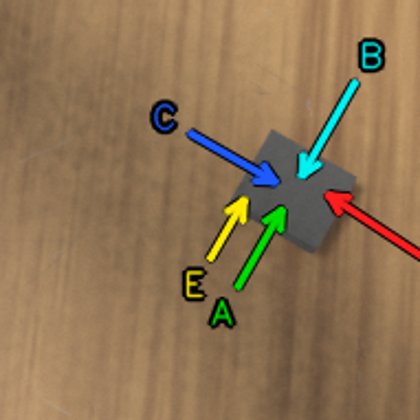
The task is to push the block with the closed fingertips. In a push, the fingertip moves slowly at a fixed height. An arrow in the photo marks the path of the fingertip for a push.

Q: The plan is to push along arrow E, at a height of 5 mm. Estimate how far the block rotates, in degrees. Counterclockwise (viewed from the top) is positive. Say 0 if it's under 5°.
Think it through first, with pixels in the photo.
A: The push goes from (210, 258) to (244, 200).
In the photo, it goes mostly up.
The center of mass is at (292, 192).
The push's line passes left of the center of mass.
Pushing up, left of the center of mass, turns it clockwise.
Answer: -29
